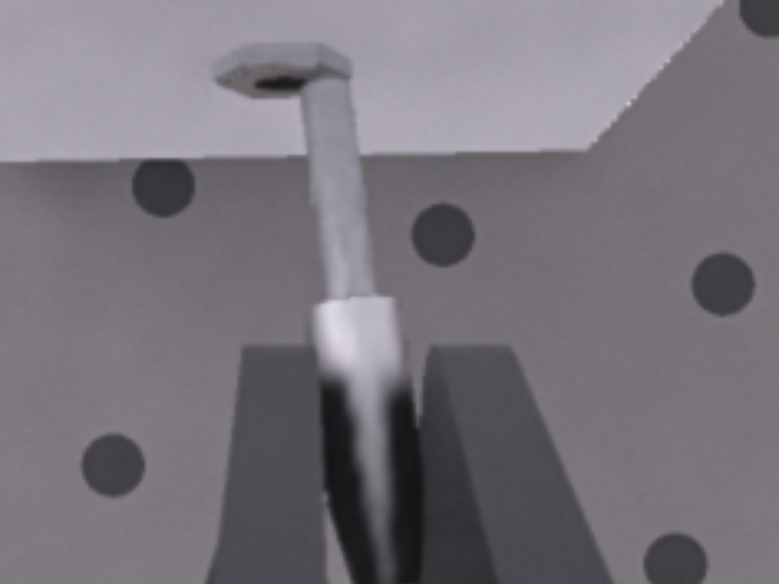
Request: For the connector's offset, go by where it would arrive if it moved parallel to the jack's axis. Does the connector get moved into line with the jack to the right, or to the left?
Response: left
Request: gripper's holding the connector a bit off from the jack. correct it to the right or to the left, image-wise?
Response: to the left
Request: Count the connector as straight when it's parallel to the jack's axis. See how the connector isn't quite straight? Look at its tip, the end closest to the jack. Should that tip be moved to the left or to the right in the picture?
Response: Right
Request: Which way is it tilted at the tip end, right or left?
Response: left
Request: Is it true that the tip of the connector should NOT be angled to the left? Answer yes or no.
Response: yes
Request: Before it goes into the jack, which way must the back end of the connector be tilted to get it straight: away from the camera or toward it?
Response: The back end must be tilted 8° away from the camera.
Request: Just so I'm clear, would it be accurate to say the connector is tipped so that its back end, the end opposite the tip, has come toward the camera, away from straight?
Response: Yes
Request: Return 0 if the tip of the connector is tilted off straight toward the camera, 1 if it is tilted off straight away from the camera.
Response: 1
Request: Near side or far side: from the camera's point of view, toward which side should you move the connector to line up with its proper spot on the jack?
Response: Far side
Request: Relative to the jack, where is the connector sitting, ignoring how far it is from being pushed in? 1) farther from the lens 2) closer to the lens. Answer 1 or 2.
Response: 2
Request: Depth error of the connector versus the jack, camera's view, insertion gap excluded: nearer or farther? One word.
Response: nearer
